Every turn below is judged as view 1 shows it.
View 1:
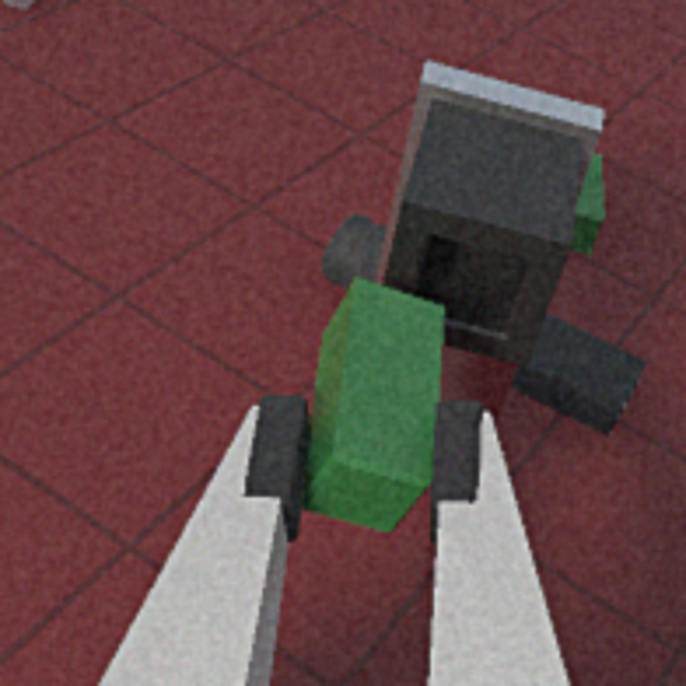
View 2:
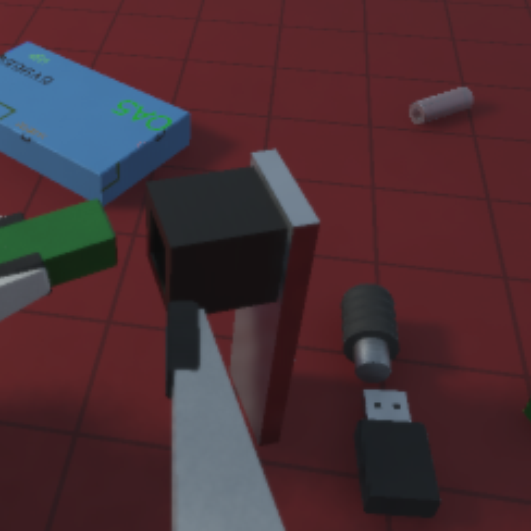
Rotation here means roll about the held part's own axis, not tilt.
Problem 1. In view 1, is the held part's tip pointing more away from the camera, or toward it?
Away
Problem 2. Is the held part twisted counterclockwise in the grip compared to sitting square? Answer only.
No
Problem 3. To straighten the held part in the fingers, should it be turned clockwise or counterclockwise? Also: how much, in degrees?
Counterclockwise, 24.6°
